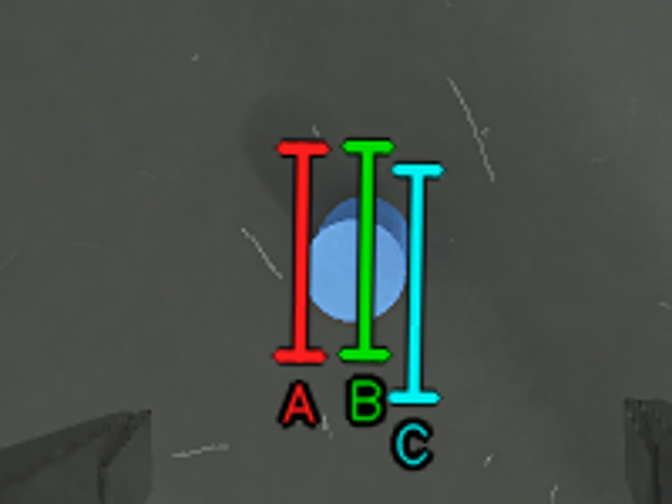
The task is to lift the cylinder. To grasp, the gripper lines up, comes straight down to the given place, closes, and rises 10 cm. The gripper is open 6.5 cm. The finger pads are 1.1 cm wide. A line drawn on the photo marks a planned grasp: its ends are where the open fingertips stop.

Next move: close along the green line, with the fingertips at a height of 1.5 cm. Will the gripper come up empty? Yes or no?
No
